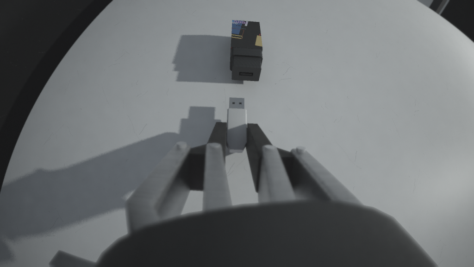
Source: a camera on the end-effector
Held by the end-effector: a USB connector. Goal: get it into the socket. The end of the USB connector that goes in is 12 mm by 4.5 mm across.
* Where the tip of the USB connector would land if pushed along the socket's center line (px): (237, 74)
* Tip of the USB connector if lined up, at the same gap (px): (246, 98)
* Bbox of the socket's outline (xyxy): [238, 71, 253, 76]
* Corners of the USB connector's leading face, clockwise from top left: (229, 97), (244, 97), (244, 101), (229, 100)
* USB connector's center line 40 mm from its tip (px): (236, 144)
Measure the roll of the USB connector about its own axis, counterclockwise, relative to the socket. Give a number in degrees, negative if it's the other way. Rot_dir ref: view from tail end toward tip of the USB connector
0
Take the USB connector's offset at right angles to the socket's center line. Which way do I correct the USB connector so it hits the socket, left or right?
right
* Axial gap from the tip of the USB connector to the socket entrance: 26.8 mm
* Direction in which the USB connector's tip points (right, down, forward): [0.01, -0.89, 0.45]
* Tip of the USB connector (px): (236, 99)
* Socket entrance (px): (246, 74)
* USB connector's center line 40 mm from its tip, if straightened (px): (236, 144)
